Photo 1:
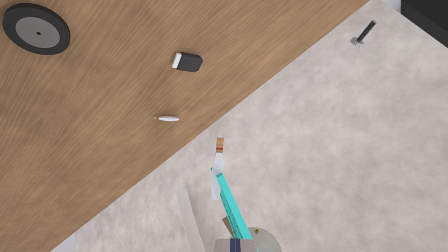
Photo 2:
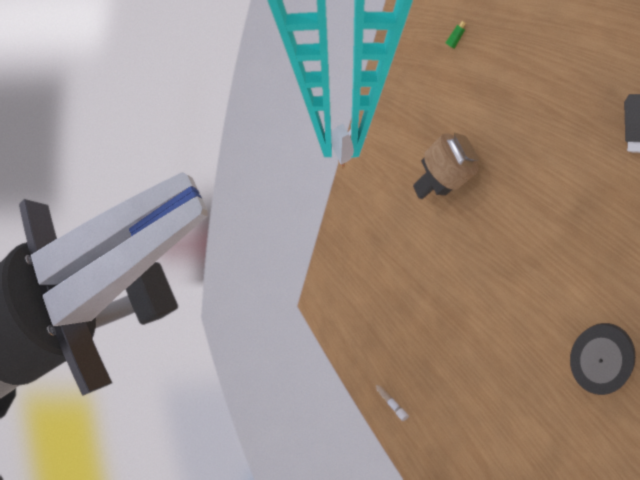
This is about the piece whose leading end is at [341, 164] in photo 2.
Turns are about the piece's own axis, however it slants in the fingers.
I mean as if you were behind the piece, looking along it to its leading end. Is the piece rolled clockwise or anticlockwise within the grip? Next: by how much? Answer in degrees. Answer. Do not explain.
anticlockwise, 26 degrees

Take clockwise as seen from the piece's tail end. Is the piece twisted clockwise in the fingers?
no

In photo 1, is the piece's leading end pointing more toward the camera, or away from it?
toward
